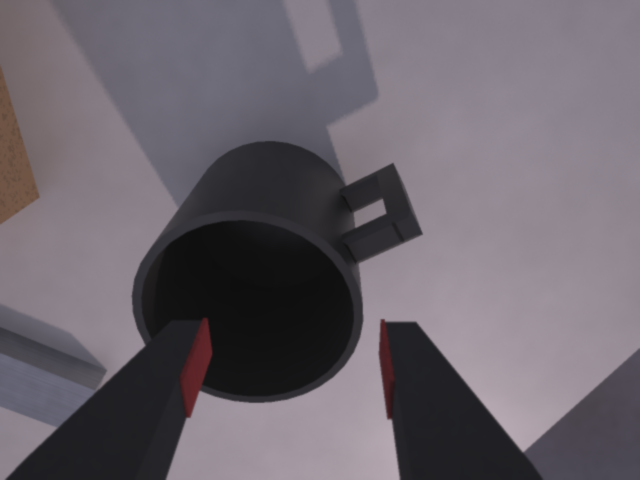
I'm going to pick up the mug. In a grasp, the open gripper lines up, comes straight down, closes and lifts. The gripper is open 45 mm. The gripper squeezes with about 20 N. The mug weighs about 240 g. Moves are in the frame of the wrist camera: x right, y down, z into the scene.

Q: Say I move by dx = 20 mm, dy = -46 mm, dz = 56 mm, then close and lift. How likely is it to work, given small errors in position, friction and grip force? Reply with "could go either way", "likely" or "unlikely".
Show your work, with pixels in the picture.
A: Open fingertips: (294, 185) and (413, 184)
Their height above the table: 63 mm
Way in: a finger hits the mug at (287, 218).
Answer: unlikely

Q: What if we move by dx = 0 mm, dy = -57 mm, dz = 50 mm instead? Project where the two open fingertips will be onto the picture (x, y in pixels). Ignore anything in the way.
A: (240, 155) and (362, 154)

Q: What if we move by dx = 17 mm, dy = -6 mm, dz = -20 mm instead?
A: (266, 324) and (468, 325)

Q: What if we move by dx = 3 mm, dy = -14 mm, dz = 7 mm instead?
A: (226, 282) and (388, 282)

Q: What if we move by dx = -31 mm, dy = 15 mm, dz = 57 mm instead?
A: (162, 345) and (280, 346)

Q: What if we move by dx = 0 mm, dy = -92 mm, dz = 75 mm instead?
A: (250, 82) and (357, 82)

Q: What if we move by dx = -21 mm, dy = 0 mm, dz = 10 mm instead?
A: (146, 329) and (302, 329)

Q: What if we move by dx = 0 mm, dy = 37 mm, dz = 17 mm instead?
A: (222, 446) and (372, 447)
